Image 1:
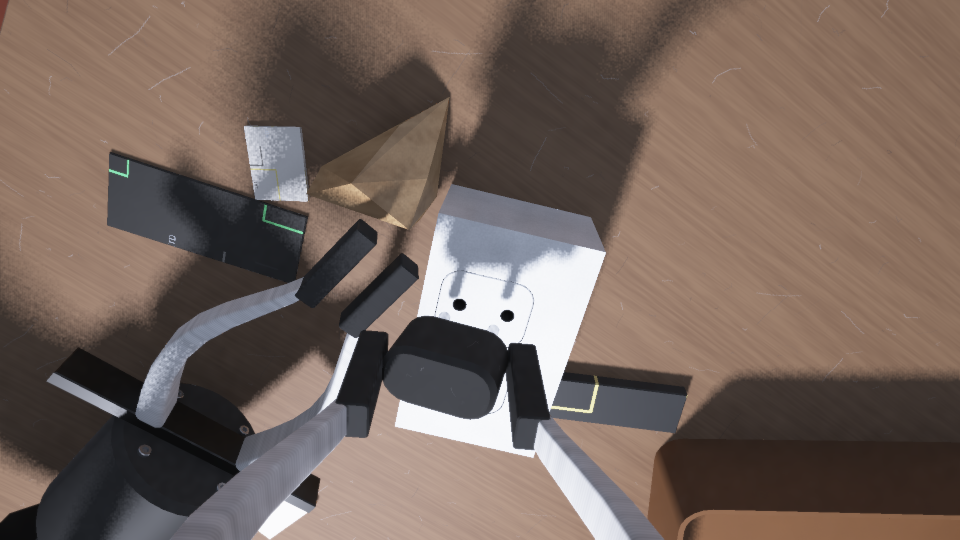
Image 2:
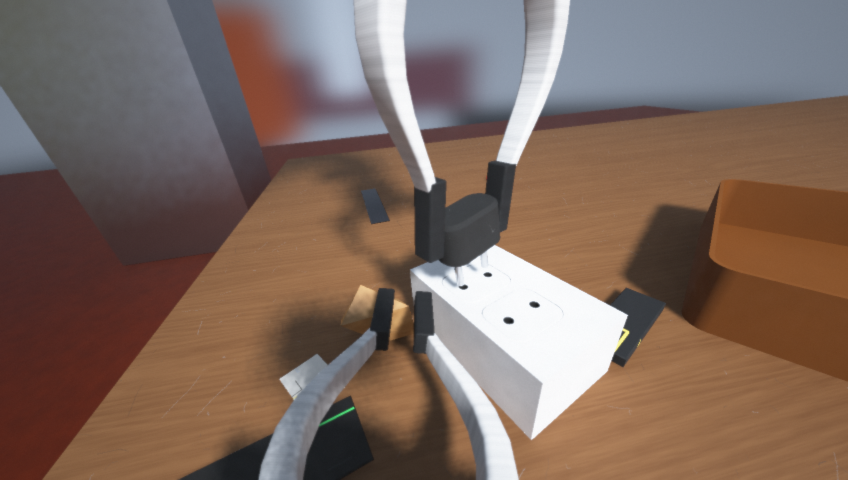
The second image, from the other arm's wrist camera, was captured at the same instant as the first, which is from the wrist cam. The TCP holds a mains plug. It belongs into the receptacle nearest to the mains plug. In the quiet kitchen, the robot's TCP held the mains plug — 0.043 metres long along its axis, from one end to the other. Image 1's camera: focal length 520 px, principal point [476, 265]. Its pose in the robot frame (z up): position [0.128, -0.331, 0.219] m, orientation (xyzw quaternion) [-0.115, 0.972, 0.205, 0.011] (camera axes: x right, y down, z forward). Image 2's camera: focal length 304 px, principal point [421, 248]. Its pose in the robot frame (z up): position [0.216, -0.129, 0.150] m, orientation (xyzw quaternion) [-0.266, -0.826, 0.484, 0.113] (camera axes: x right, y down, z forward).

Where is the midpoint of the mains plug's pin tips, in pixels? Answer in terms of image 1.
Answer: [469, 322]
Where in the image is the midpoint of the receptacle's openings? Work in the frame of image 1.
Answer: [483, 310]
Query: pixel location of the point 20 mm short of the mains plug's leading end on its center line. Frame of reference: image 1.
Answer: [455, 348]
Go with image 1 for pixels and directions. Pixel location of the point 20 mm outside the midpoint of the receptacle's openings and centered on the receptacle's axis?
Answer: [480, 337]
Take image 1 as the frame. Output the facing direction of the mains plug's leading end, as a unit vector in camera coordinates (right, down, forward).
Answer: [0.22, -0.35, 0.91]
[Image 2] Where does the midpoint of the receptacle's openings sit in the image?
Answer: [475, 280]
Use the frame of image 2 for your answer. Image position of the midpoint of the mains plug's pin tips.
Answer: [473, 274]
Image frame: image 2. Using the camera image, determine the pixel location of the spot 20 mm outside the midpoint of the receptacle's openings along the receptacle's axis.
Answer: [476, 251]
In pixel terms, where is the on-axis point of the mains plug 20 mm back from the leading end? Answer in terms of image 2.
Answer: [469, 246]
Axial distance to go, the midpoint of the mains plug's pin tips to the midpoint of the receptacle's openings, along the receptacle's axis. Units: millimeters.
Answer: 7.5 mm
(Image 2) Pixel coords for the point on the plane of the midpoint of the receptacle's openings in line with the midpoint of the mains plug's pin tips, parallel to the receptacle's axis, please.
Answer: [472, 285]
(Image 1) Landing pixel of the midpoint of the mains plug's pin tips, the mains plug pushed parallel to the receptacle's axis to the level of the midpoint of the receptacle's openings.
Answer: [470, 313]
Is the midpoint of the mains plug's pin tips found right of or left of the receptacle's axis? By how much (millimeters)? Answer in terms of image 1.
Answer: 4.7 mm left
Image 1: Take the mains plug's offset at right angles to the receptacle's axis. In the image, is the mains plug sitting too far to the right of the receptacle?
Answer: No
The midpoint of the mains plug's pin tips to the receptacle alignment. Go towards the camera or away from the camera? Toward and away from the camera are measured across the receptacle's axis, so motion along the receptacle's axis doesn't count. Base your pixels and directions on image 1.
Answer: Towards
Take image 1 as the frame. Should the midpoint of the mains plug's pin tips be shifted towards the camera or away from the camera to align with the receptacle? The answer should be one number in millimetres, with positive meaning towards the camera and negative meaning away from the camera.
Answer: 1.9
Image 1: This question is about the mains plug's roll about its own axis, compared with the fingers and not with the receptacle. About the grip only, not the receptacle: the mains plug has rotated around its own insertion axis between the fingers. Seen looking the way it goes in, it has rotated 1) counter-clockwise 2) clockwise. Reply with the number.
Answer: 2
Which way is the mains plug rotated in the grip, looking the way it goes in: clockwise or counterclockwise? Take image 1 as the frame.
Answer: clockwise
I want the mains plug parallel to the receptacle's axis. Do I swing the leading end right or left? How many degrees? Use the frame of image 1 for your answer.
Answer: 9 degrees left
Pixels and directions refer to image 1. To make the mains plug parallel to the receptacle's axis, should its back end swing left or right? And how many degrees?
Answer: 9 degrees right
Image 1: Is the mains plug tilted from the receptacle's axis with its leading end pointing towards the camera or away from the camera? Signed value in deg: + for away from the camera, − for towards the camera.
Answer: 1
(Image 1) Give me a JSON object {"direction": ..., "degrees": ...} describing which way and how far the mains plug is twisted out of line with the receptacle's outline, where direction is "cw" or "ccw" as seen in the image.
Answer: {"direction": "ccw", "degrees": 3}
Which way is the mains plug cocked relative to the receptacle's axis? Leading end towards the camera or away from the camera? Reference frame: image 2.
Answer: Away
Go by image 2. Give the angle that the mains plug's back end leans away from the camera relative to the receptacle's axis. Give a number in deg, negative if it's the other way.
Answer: -6
